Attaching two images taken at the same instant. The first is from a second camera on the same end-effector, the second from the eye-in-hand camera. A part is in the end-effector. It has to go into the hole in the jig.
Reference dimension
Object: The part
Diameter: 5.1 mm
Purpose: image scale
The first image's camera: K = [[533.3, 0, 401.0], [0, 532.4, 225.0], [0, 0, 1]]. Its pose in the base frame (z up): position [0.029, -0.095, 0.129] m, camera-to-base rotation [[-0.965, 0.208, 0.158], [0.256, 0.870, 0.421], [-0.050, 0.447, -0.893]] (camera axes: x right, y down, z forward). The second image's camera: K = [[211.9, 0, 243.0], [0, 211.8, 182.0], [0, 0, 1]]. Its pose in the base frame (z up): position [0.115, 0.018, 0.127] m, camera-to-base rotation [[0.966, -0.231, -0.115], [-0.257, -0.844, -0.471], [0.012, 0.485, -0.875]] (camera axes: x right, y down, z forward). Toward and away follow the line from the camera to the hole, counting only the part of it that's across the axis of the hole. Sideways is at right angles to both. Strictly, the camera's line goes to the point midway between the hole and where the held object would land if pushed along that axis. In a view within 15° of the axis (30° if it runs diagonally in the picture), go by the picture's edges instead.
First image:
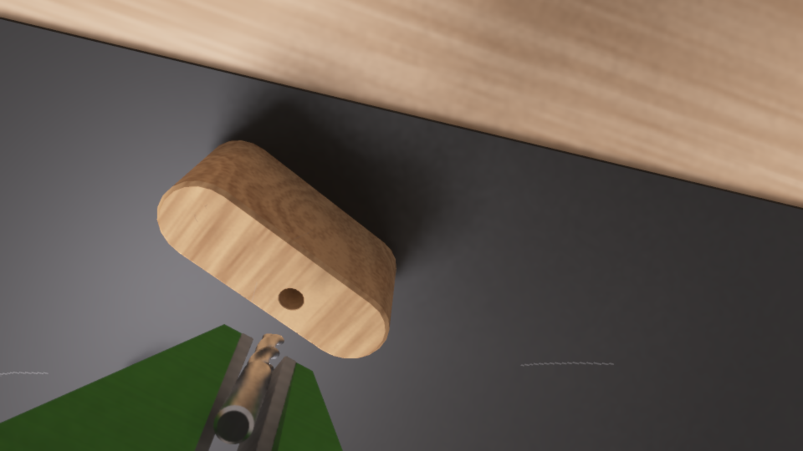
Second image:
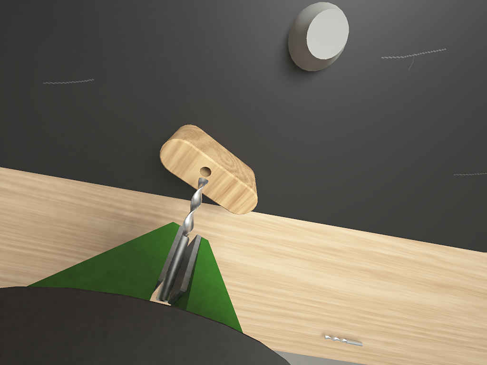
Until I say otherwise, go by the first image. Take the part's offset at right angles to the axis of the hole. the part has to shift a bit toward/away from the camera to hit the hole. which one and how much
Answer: toward, 3 mm
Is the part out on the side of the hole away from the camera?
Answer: Yes
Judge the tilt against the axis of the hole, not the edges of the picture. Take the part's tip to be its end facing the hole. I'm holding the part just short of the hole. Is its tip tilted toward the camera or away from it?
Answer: Away from the camera.
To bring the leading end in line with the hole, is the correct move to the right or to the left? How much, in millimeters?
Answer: 0 mm
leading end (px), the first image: [273, 339]
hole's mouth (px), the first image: [291, 299]
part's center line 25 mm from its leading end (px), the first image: [260, 366]
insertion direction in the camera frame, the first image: [0.05, -0.45, 0.89]
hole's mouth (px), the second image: [205, 172]
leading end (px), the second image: [203, 179]
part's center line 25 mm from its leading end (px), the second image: [188, 224]
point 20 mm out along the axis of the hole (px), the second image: [199, 190]
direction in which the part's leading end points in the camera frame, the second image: [0.18, -0.82, 0.55]
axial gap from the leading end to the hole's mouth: 13 mm
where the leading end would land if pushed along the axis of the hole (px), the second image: [207, 168]
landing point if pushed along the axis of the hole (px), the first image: [287, 306]
